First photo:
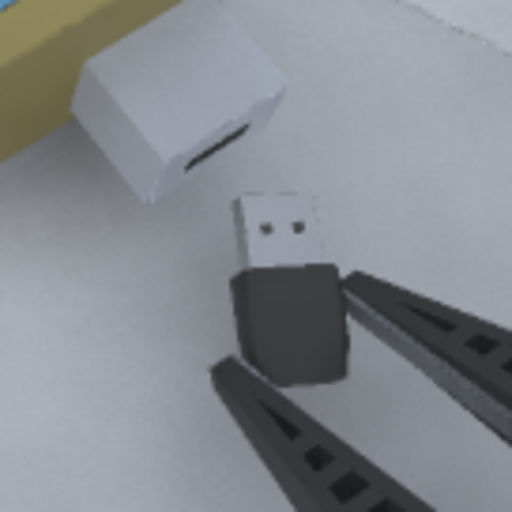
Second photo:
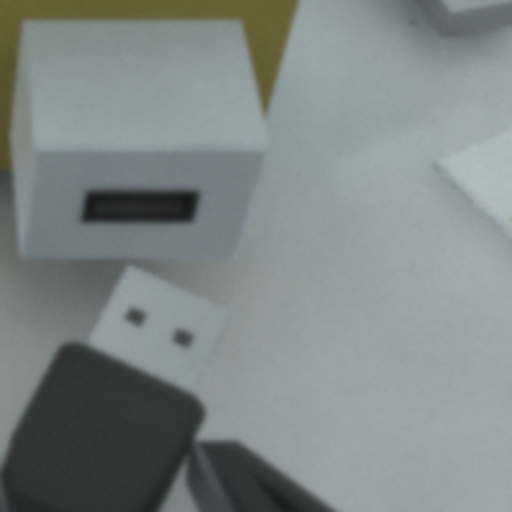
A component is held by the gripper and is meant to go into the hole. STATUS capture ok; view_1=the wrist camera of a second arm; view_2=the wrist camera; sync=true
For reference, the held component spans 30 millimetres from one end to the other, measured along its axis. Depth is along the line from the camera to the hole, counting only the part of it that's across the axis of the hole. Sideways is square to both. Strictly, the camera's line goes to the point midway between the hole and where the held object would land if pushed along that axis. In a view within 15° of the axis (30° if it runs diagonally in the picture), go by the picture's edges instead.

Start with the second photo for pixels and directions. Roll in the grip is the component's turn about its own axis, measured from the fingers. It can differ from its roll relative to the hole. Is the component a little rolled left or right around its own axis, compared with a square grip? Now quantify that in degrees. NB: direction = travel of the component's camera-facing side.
2° right

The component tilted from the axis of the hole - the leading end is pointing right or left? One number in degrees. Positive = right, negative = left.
+29

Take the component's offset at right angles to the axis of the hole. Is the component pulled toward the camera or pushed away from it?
pushed

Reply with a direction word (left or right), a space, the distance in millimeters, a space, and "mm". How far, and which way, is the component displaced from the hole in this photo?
right 2.2 mm

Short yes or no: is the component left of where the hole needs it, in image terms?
No

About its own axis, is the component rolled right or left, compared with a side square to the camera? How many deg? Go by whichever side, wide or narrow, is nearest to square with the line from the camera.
3° left
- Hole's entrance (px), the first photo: (217, 146)
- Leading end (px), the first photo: (271, 196)
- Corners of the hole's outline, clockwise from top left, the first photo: (189, 160), (251, 120), (244, 133), (183, 172)
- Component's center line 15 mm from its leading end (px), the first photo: (285, 289)
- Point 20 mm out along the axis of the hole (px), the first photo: (297, 245)
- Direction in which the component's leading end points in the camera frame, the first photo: [-0.09, -0.97, 0.23]
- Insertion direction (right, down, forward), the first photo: [-0.55, -0.78, 0.30]
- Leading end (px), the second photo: (176, 297)
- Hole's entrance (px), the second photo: (140, 206)
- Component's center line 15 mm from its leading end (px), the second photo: (118, 408)
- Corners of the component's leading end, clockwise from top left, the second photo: (128, 262), (234, 310), (223, 332), (120, 285)
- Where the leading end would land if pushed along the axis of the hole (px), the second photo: (163, 223)
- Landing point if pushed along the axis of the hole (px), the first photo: (228, 143)
